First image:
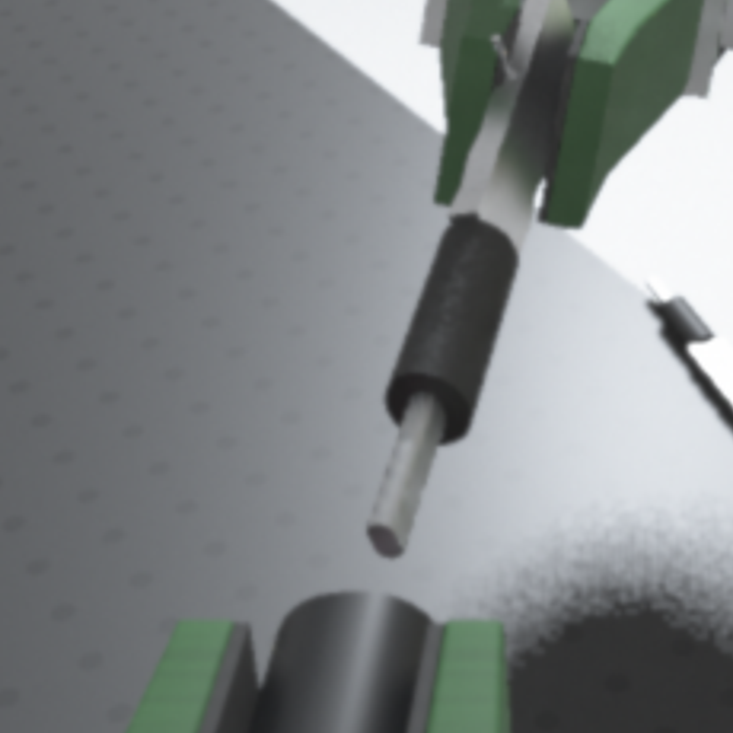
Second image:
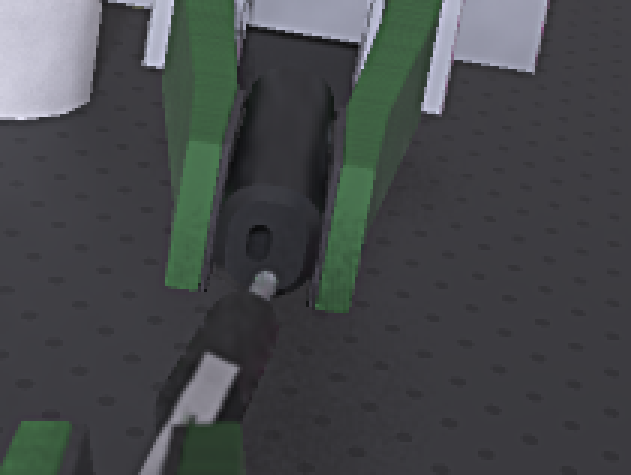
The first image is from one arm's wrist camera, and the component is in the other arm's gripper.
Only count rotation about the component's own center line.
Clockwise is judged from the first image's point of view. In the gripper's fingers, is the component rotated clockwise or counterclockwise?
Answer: counterclockwise
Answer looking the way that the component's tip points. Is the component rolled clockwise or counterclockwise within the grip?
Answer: clockwise
